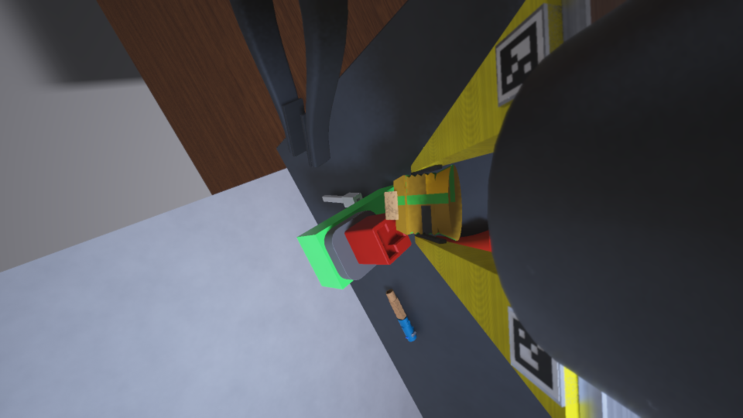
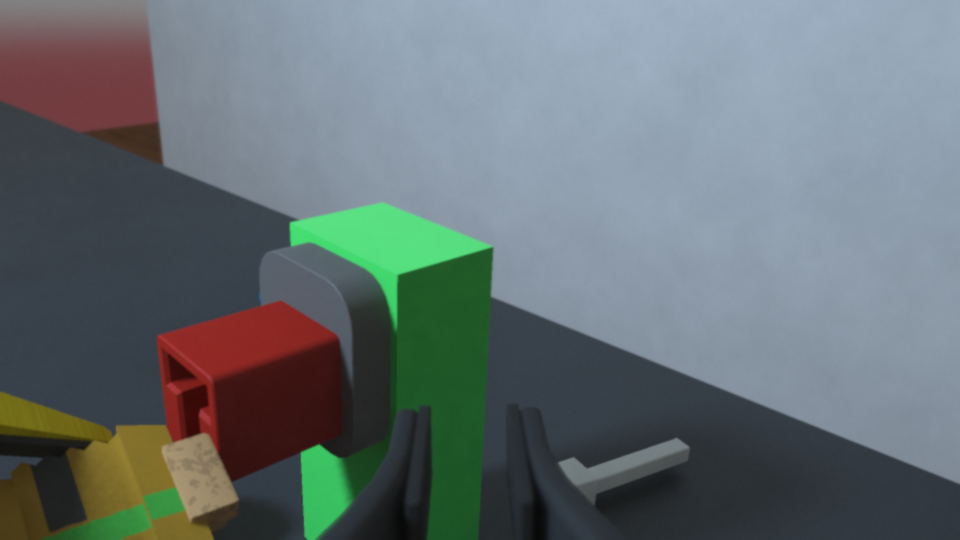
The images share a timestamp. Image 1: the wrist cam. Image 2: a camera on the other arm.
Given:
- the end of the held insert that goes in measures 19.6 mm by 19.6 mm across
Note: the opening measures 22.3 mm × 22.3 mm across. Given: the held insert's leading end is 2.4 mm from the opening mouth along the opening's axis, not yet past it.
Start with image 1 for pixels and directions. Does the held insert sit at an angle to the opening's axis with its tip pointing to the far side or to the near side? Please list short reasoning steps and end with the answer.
If it were straight, the held insert would be seen about 46° from end-on
It's seen about 50° from end-on
Its tail end leans 50 - 46 = 4° to the far side, so its tip points to the near side
So: near side

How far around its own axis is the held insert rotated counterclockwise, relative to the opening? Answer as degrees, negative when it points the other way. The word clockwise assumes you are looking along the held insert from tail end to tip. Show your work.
Across its tip, its midline runs from (392, 192) to (394, 217)
Matched to the opening, that would run from (389, 193) to (396, 216)
So it's rolled about 21° clockwise
So: -21

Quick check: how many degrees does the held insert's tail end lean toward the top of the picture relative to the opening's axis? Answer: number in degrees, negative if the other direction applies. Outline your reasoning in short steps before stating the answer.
Tip at (393, 205)
30 mm back along its center line: (428, 203)
If it were straight, that would be at (425, 198)
The difference has a component of 5.6 px toward the bottom of the picture
At about 1.53 px/mm, that's 5.6 / 1.53 = 3.7 mm
Its tail end leans asin(3.7 / 30) = 7° that way, so its tip points toward the top of the picture
So: -7

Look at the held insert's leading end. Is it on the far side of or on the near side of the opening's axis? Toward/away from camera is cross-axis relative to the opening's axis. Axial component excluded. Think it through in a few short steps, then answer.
Image 1: tip at (393, 205), opening at (393, 237)
Image 2: tip at (222, 490), opening at (187, 409)
Let g be the gap along the axis, d the offset away from image 1's camera, and s the offset downward in image 1
s ≈ -23.0 mm
In image 1 it looks 1.9 mm out along the axis: 0.71 g + 0.7 d + 0.06 s = 1.9
In image 2 it looks -1.5 mm out along the axis: 0.95 g + 0.26 d + 0.19 s = -1.5
Solving: g = 2.4 mm, d = 2.2 mm
So: far side
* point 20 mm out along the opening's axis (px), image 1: (414, 235)
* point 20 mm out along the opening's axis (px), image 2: (103, 440)
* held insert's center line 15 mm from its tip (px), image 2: (154, 514)
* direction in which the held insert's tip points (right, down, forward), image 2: [0.82, -0.21, 0.54]
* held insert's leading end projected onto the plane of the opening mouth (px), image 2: (232, 485)
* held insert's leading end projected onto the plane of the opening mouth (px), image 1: (391, 205)

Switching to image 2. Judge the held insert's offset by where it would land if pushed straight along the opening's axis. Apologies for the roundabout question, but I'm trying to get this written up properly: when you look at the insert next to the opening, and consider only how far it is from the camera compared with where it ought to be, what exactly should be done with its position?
Move it farther from the camera
